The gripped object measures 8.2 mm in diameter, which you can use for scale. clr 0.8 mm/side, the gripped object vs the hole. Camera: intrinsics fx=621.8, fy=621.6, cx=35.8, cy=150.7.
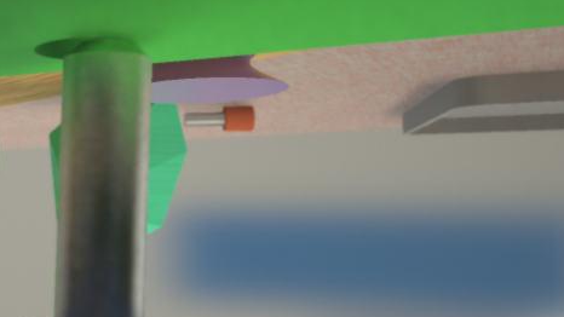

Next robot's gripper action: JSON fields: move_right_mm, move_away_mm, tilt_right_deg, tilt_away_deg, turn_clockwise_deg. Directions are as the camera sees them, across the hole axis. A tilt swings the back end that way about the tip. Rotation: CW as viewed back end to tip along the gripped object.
{"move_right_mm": -2.3, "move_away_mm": 2.7, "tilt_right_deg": 3, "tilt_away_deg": 0, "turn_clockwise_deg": 0}
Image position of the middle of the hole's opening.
[83, 49]
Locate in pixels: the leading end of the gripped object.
[107, 45]
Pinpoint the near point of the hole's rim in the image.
[82, 37]
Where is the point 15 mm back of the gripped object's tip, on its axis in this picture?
[102, 206]
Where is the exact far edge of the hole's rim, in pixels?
[84, 59]
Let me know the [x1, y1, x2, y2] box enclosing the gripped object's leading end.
[78, 38, 136, 51]
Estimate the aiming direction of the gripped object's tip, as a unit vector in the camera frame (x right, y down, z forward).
[0.04, -1.00, 0.05]
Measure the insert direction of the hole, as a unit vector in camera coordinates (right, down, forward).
[-0.01, -1.00, 0.06]
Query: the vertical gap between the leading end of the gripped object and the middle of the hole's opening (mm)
0
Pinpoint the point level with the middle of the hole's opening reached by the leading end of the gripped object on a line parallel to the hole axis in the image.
[107, 42]
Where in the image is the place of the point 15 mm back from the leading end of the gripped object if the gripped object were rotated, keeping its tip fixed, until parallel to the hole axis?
[109, 206]
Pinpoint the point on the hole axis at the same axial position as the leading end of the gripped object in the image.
[83, 52]
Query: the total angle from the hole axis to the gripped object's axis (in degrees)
3
